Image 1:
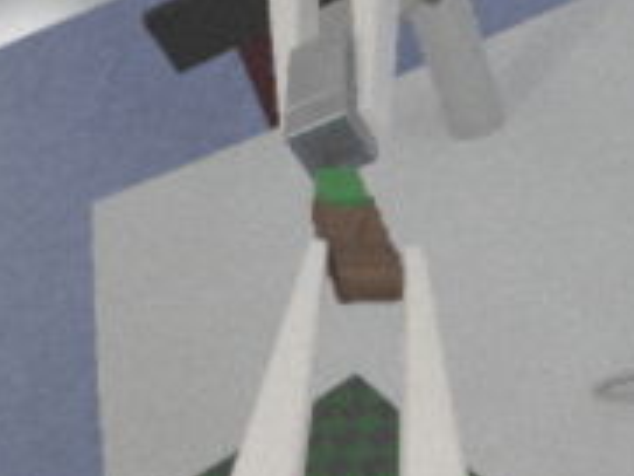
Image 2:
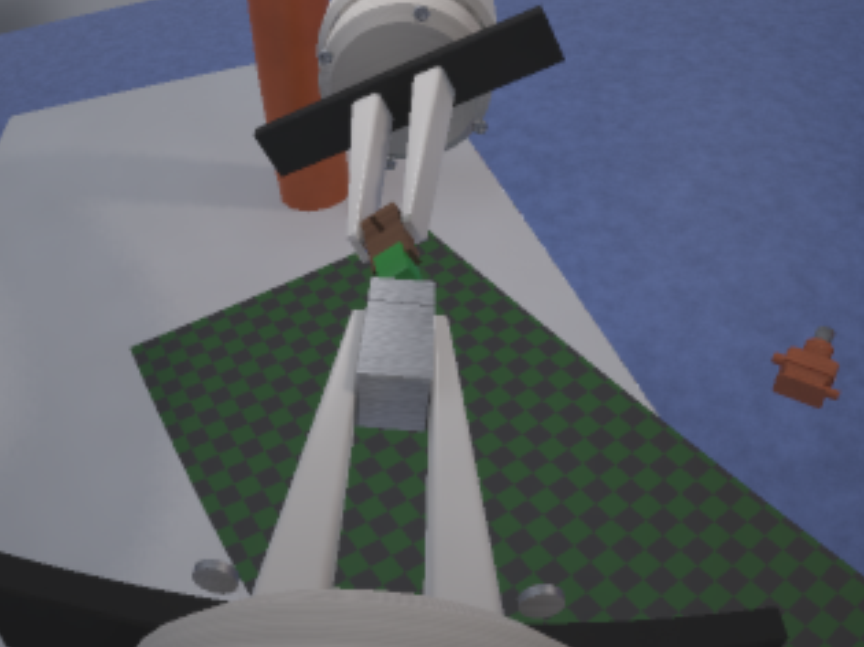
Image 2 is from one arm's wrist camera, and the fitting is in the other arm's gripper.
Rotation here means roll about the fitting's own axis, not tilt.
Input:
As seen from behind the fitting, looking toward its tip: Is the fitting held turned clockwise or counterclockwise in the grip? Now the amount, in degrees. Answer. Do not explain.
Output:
clockwise, 5 degrees
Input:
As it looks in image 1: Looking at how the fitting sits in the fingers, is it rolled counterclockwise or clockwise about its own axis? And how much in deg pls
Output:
clockwise, 5 degrees
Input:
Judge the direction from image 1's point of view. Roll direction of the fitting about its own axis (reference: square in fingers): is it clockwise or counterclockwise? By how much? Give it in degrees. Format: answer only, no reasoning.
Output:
clockwise, 5 degrees
